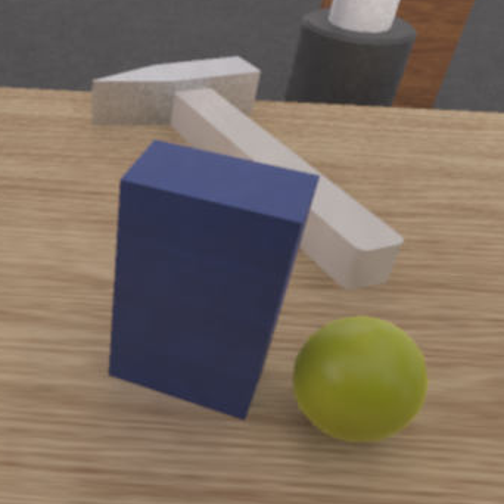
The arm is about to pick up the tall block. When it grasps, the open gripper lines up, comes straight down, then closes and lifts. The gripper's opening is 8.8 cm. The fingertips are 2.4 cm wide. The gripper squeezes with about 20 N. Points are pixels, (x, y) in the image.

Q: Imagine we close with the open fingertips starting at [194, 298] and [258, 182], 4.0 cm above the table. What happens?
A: A finger hits the tall block on the way in.
